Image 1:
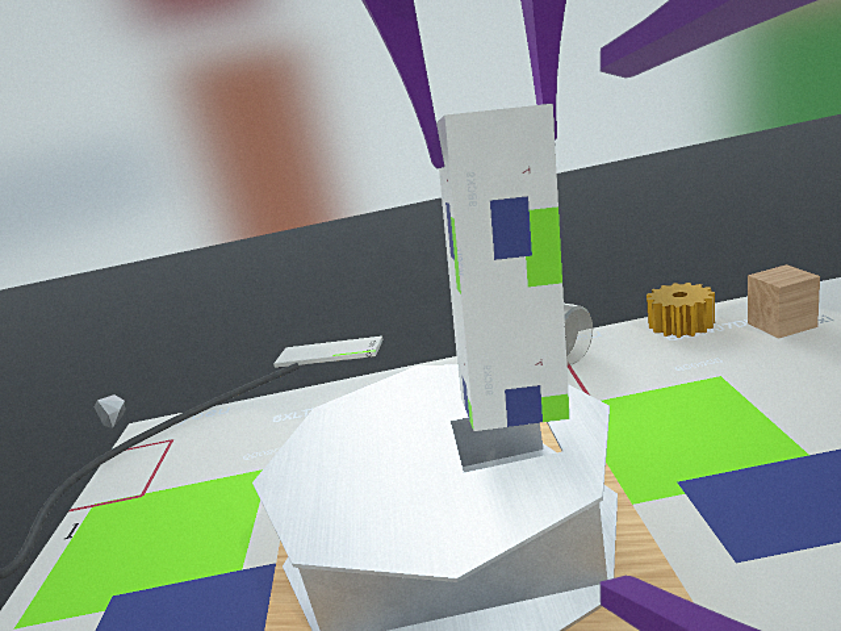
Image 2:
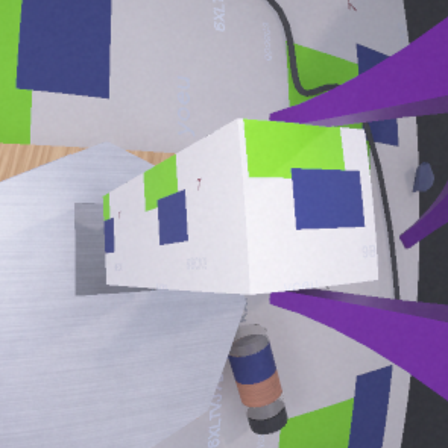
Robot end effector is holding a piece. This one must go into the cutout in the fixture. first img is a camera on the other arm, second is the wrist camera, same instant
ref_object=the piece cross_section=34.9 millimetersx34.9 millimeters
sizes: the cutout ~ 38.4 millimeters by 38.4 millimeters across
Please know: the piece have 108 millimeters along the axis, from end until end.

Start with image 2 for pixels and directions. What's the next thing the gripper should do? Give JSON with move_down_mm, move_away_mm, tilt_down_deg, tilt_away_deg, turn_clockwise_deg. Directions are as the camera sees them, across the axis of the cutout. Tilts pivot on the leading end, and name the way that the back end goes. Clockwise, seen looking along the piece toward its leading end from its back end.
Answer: {"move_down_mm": 5.0, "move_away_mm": -5.5, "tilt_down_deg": 5, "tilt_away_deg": 9, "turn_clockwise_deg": 0}
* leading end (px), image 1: (511, 408)
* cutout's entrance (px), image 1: (502, 435)
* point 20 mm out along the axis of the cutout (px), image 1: (495, 392)
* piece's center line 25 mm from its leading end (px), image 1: (507, 345)
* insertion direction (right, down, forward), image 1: [0.19, 0.90, 0.38]
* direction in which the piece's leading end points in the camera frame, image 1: [0.11, 0.97, 0.23]
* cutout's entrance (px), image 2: (117, 248)
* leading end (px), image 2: (146, 239)
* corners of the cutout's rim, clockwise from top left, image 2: (74, 202), (156, 203), (157, 290), (75, 296)
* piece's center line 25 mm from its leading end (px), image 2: (169, 234)
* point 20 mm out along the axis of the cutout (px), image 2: (139, 251)
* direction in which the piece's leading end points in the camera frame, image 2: [-0.30, 0.12, 0.95]
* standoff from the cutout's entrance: 0.0150 m
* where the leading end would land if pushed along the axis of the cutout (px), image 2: (130, 237)
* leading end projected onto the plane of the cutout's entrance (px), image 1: (517, 440)
